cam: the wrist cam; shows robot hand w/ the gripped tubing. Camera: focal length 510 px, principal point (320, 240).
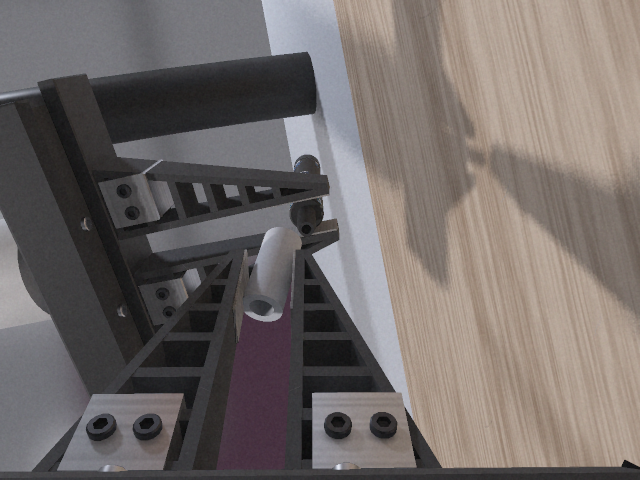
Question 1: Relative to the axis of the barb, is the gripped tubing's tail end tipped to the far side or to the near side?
Far side
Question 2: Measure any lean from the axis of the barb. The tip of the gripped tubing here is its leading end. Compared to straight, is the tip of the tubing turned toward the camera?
Yes
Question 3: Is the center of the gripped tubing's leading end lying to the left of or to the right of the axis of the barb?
Left
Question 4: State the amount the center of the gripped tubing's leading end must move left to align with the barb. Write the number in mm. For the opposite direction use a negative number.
-7.2
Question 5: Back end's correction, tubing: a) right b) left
a
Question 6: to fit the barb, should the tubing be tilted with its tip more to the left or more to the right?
left
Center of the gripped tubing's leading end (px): (283, 240)
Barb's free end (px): (306, 229)
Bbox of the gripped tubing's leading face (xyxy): [265, 226, 301, 253]
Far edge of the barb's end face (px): (305, 236)
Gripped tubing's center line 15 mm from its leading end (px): (272, 275)
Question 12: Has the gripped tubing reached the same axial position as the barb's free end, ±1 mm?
No
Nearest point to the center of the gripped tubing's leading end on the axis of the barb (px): (306, 240)
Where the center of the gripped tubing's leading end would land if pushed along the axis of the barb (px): (284, 229)
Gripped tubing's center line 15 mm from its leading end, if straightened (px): (281, 259)
